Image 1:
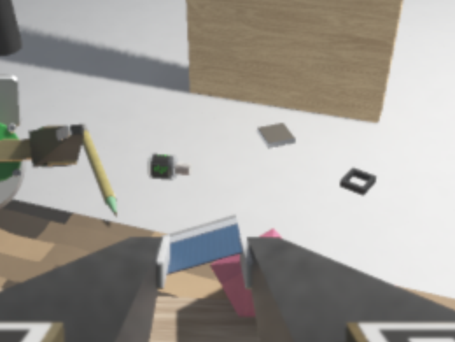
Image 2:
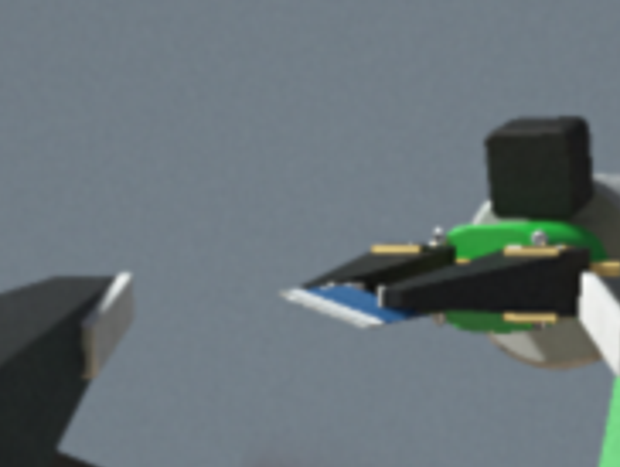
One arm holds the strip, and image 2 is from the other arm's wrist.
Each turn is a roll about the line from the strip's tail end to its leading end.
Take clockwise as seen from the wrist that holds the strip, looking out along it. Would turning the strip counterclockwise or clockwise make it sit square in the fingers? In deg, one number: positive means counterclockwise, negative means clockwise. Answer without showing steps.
-16.7
